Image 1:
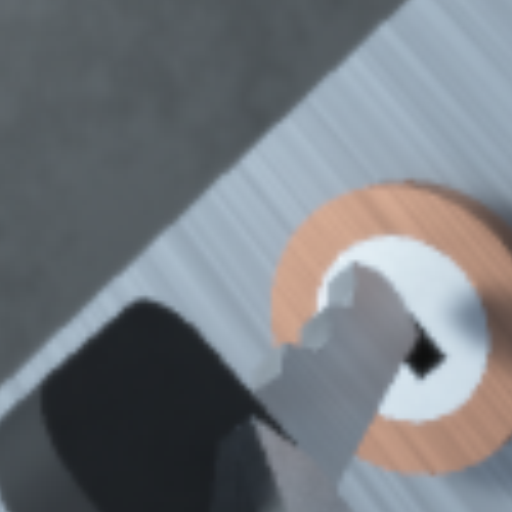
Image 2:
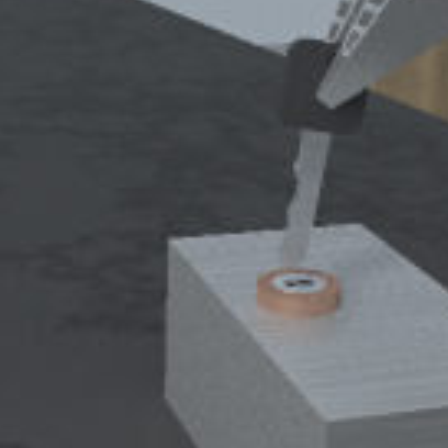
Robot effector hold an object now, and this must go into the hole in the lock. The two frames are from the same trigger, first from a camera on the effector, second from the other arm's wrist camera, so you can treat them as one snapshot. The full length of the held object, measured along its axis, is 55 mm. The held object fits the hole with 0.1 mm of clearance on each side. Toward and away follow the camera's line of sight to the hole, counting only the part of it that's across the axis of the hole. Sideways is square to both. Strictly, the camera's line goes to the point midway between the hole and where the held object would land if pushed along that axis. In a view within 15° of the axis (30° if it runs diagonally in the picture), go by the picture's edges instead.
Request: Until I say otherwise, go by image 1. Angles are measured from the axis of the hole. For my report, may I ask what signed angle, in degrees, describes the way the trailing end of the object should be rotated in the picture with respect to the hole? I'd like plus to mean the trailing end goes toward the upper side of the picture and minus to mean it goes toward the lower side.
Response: +10°
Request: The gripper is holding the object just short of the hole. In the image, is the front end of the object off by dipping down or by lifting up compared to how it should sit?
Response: up
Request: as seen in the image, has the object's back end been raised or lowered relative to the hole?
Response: it's been lowered.
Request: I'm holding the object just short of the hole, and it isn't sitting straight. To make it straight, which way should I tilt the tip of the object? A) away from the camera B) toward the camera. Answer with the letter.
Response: B
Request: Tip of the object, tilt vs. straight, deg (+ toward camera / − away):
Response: -5°
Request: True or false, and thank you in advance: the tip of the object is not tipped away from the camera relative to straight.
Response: False
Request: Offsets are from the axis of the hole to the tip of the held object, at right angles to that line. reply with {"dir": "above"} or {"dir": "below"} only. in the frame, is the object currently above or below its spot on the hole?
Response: {"dir": "above"}
